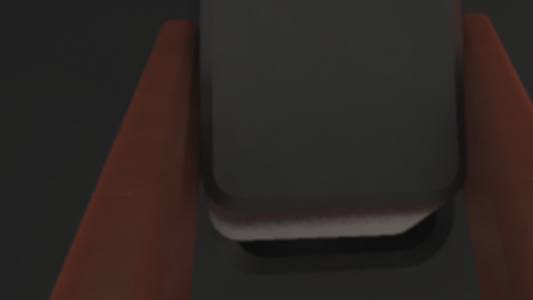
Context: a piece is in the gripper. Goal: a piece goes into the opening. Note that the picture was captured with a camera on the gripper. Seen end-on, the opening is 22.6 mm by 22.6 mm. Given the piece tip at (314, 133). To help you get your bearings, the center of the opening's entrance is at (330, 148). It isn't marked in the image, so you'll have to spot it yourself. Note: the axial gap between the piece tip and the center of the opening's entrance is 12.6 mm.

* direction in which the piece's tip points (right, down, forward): [-0.17, 0.23, 0.96]
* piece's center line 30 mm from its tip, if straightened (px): (264, 79)
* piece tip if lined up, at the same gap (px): (314, 132)
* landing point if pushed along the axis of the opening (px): (329, 150)
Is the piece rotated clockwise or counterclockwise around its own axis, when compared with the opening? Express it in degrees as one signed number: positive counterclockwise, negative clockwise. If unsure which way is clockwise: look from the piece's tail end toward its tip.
0.0
